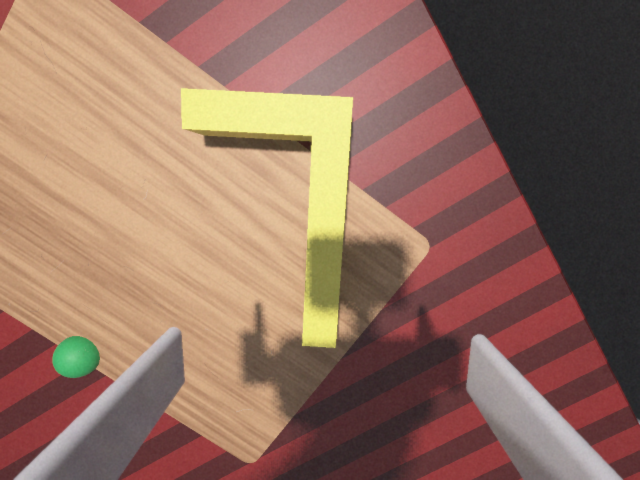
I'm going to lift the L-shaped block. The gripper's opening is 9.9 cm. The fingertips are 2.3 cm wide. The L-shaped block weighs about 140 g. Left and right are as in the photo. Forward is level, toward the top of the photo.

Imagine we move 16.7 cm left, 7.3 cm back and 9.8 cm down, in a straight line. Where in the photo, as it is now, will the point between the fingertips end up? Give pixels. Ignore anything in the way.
[84, 375]

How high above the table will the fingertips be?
2.1 cm

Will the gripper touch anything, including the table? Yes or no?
No
